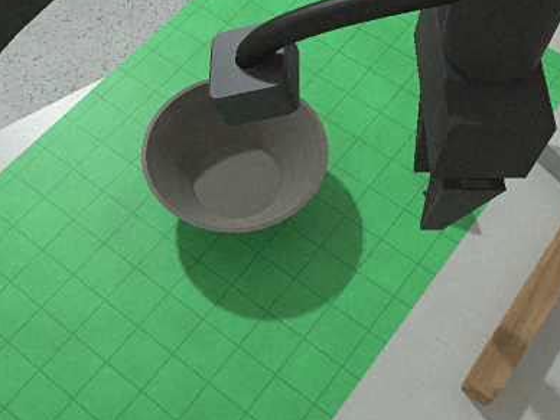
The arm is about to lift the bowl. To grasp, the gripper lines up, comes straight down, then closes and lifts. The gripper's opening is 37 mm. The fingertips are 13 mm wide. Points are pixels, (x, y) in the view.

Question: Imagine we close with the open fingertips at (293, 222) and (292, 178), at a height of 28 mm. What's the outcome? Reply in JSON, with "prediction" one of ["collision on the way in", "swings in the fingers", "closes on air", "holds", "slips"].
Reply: {"prediction": "collision on the way in"}
